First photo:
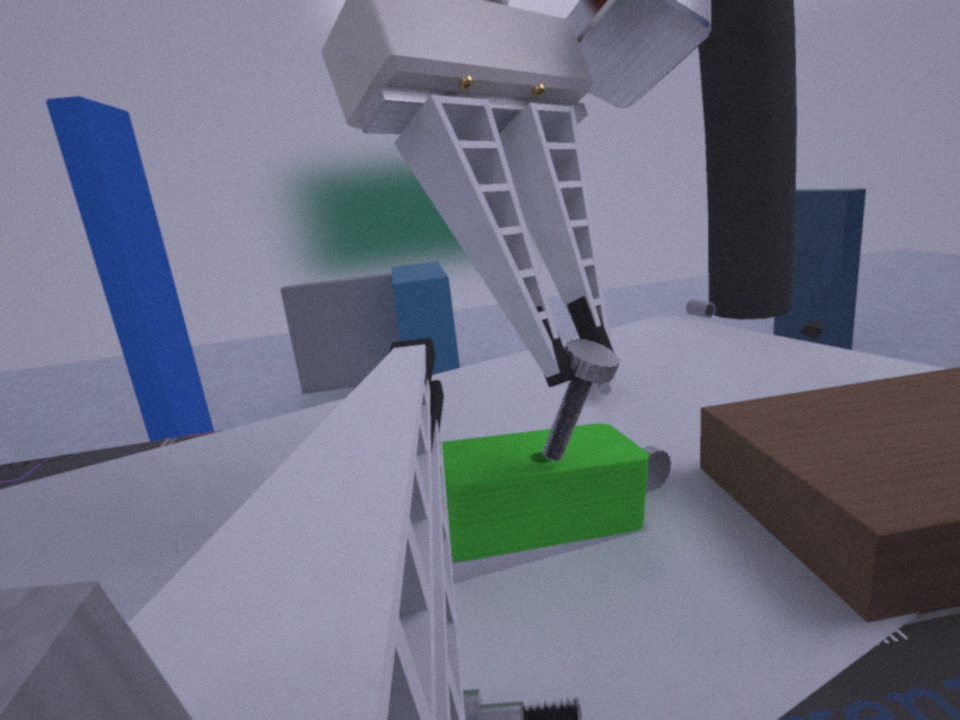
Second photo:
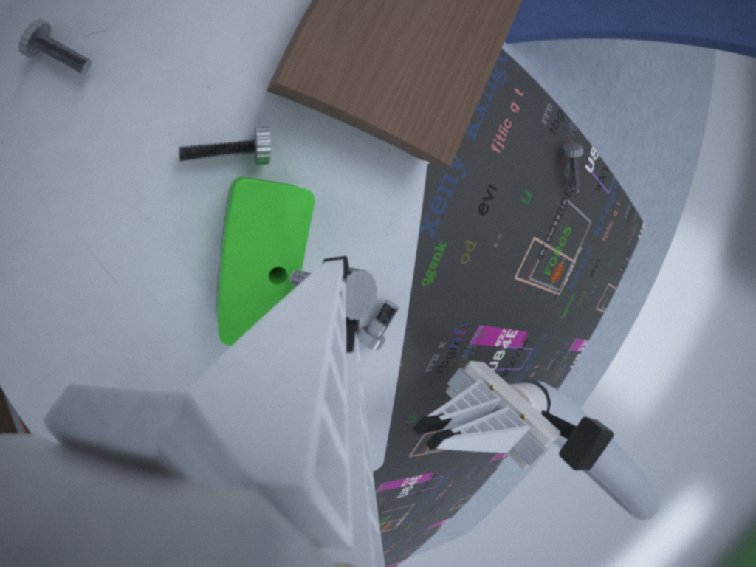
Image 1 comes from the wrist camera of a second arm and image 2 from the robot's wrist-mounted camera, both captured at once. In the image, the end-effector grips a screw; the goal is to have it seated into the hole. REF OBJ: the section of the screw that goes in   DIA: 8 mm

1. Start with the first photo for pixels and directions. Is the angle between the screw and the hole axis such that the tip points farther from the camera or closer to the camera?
farther
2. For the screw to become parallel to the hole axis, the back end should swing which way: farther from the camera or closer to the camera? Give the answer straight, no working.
farther
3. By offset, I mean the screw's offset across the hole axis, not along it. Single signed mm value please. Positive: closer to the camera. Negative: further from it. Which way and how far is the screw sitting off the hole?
7.1
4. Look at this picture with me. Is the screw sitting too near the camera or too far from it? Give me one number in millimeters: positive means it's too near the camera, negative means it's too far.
+7.1 mm
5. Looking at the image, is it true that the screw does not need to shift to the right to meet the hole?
Yes
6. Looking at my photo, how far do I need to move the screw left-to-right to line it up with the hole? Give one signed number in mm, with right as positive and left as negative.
-4.3 mm
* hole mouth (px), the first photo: (540, 457)
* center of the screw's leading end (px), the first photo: (552, 454)
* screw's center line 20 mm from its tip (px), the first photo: (569, 411)
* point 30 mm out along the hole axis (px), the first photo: (542, 384)
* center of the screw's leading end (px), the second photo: (296, 277)
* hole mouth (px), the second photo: (277, 275)
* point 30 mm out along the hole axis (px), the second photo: (292, 299)
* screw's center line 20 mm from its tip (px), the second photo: (320, 284)
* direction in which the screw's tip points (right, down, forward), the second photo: [-0.70, -0.16, 0.70]
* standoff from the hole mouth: 4.6 mm
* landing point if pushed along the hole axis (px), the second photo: (294, 274)
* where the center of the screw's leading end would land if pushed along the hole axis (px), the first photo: (551, 466)
